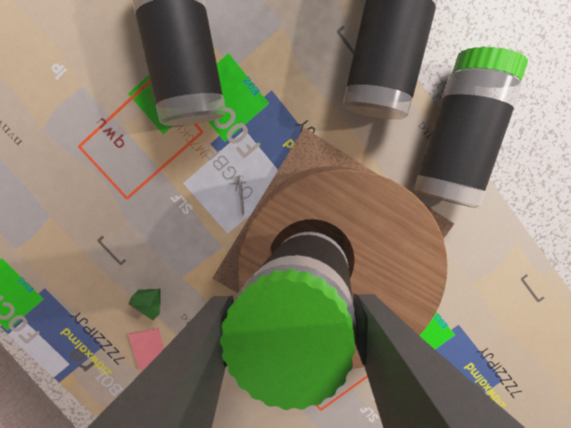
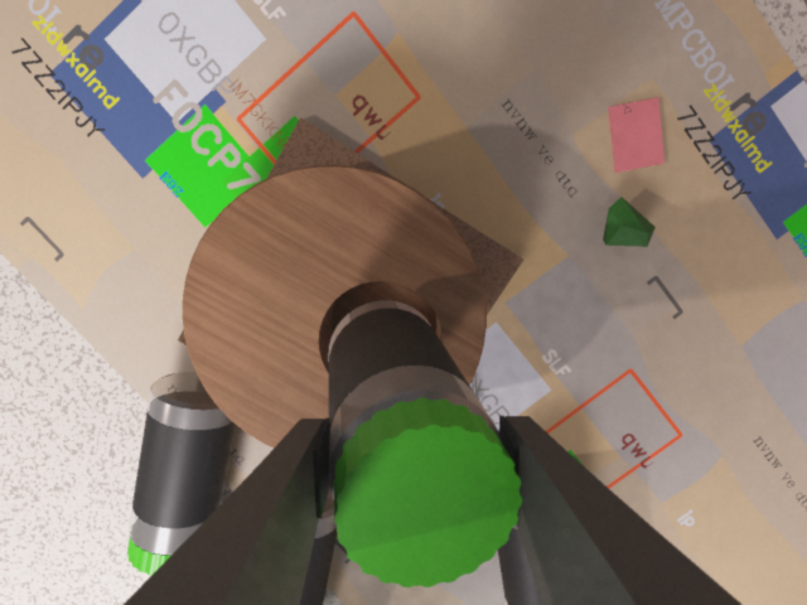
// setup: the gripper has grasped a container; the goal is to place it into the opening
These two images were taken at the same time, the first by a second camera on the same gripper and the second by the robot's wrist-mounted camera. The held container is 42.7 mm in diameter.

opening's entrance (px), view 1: (311, 261)
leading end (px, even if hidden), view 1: (309, 268)
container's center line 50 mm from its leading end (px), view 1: (300, 297)
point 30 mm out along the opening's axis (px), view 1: (315, 279)
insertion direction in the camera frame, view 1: [0.00, -0.18, 0.98]
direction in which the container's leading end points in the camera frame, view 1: [0.15, -0.09, 0.99]
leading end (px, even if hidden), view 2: (383, 351)
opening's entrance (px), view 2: (380, 342)
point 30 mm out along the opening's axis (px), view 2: (376, 364)
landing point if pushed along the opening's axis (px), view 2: (384, 342)
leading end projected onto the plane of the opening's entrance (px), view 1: (308, 261)
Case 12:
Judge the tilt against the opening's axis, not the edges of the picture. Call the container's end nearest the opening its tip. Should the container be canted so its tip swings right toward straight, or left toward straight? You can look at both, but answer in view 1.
Left
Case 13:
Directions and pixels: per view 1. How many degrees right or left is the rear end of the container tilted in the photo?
7° left.
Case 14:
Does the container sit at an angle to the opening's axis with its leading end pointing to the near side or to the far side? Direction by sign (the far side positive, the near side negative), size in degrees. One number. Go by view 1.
7
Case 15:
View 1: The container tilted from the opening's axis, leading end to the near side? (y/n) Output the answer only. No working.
no
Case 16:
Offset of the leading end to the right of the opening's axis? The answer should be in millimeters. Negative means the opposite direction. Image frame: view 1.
-1.6
